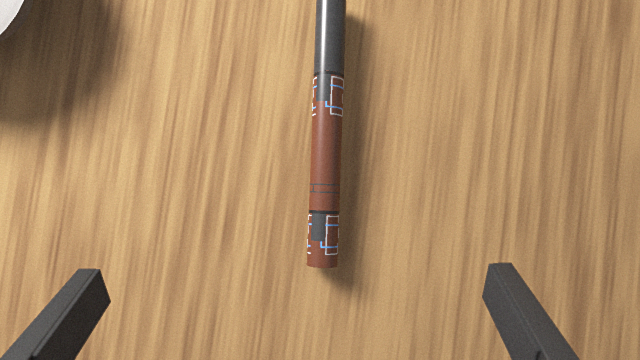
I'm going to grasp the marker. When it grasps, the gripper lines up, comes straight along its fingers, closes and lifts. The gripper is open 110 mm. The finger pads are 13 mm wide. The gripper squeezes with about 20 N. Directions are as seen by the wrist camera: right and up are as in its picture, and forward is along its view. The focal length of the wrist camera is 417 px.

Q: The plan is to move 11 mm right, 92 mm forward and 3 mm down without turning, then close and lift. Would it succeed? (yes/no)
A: yes

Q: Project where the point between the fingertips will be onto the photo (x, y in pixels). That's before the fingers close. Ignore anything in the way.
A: [327, 244]

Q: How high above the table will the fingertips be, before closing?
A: 12 mm

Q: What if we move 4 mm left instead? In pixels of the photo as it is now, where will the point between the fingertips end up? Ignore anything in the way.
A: [281, 282]

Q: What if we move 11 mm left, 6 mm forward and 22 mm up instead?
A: [258, 206]

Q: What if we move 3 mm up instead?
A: [294, 273]

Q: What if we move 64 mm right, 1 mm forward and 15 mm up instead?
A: [511, 232]

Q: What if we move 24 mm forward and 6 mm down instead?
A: [298, 282]

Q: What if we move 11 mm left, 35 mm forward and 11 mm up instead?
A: [269, 230]

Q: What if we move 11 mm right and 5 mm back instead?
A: [333, 287]

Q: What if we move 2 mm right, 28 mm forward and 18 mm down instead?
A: [305, 315]
